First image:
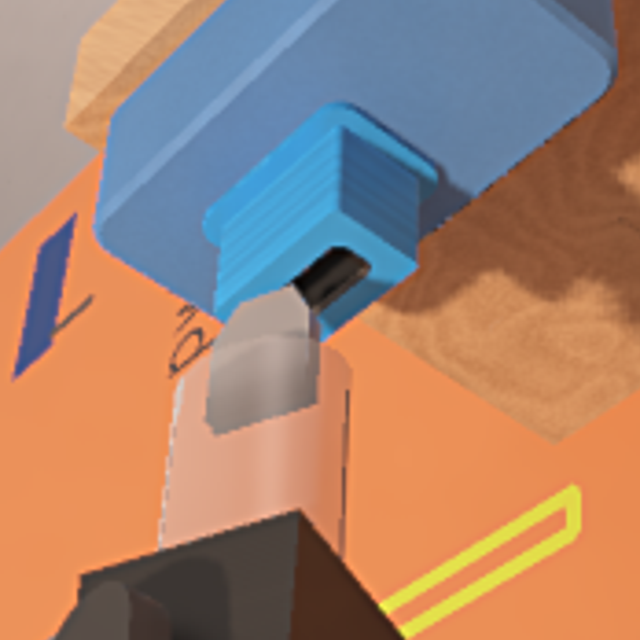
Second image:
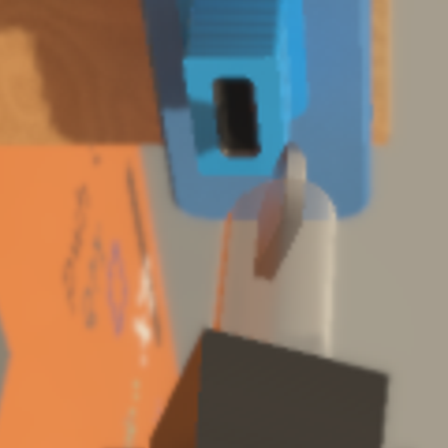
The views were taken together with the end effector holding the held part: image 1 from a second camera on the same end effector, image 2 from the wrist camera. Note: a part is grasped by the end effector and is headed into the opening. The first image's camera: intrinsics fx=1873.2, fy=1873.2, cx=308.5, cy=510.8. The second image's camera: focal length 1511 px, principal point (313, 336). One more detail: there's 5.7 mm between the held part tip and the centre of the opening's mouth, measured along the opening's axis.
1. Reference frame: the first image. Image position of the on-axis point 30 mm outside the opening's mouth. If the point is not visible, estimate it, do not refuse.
(300, 535)

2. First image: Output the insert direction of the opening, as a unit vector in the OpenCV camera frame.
[0.04, -0.78, 0.63]

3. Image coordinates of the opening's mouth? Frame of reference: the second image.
(236, 118)

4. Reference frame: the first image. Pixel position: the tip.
(269, 298)

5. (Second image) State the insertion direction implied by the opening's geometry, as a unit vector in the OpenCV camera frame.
[0.04, -0.78, 0.63]

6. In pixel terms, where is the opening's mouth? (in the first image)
(313, 290)

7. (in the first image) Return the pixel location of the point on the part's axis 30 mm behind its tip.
(249, 555)

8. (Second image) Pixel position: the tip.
(284, 158)

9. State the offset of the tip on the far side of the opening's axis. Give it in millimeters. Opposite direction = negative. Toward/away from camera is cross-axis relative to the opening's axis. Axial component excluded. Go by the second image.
0.0

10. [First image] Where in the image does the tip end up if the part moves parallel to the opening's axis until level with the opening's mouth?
(272, 255)

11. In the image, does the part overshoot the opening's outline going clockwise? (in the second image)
Yes.

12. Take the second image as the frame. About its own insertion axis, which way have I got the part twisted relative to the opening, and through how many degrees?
Clockwise, through 22 degrees.

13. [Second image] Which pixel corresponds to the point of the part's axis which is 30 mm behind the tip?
(268, 366)

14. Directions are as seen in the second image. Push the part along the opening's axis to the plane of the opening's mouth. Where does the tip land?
(286, 123)
